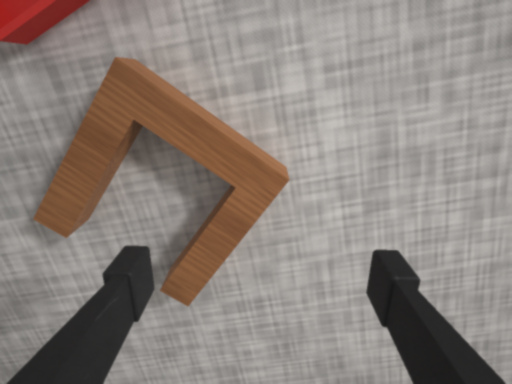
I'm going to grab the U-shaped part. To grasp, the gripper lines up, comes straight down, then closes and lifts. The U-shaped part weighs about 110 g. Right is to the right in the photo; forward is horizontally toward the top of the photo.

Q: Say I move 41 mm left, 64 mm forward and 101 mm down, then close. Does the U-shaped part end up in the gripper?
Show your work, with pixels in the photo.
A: Open fingertips: [126, 70] and [254, 71]
Their height above the table: 13 mm
Way in: a finger hits the U-shaped part at [103, 86].
Answer: No.

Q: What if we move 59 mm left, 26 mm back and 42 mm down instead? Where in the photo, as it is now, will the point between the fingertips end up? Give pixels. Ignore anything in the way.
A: [142, 262]

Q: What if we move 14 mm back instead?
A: [261, 303]

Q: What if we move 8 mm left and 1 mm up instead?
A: [236, 271]
